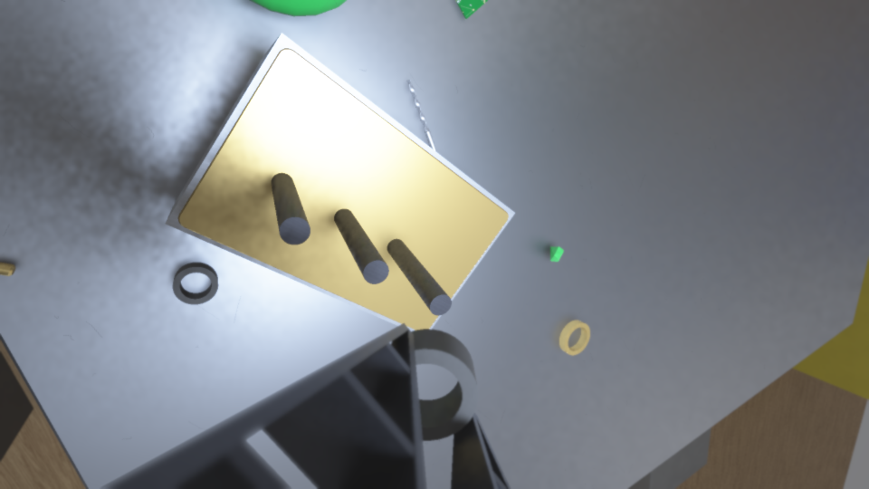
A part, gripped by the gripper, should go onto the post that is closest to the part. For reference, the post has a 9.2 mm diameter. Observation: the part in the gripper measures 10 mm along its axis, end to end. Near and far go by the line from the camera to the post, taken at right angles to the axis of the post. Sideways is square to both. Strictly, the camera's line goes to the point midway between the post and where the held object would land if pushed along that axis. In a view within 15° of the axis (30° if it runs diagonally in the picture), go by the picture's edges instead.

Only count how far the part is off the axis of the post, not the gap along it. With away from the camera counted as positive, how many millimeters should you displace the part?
4.3 mm
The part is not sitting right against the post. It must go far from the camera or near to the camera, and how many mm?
Far from the camera, by 4.3 mm.
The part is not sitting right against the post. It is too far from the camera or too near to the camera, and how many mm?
Too near to the camera, by 4.3 mm.
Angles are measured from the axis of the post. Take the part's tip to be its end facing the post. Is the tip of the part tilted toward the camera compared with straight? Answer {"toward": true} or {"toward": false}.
{"toward": false}
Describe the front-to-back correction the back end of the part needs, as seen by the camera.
Leaning away from the camera
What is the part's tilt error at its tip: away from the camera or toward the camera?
The tip is off by 19° away from the camera.
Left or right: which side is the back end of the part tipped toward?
Left
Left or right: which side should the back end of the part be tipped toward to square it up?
Right
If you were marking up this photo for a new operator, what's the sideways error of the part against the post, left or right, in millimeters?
Left, 1.5 mm
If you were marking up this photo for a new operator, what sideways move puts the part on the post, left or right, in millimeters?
Right, 1.5 mm
